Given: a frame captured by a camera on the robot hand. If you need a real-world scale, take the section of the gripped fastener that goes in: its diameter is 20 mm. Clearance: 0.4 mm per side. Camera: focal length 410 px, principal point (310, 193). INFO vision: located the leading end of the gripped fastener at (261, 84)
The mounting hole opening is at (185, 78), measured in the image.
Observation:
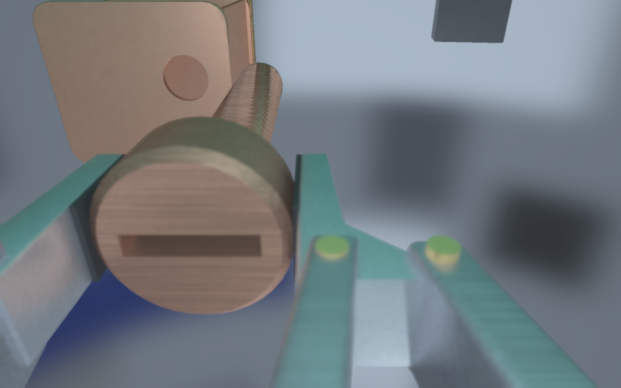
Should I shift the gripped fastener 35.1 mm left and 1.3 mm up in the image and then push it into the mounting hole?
Yes. It's already straight, so go ahead.
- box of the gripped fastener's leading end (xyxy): [241, 63, 281, 103]
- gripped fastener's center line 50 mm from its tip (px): (245, 119)
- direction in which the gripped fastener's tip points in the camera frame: [0.00, -0.48, 0.88]
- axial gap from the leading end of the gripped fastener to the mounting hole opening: 5.7 mm
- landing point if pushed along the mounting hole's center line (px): (262, 81)
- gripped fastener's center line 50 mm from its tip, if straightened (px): (245, 119)
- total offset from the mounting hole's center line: 35.1 mm
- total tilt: 0 deg
